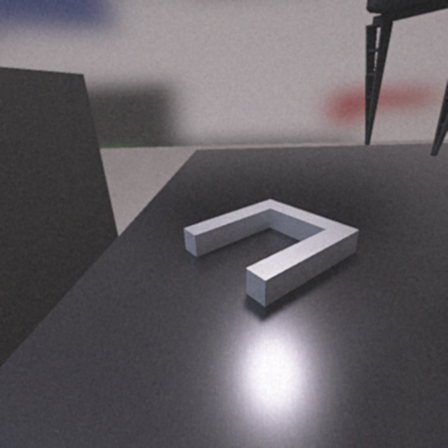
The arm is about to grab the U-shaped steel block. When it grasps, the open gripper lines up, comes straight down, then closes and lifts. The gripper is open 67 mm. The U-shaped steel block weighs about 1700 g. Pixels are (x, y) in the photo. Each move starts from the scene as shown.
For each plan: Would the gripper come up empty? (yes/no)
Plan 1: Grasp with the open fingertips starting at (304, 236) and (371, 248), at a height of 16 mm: yes
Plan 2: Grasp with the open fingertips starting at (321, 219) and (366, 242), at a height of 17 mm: yes
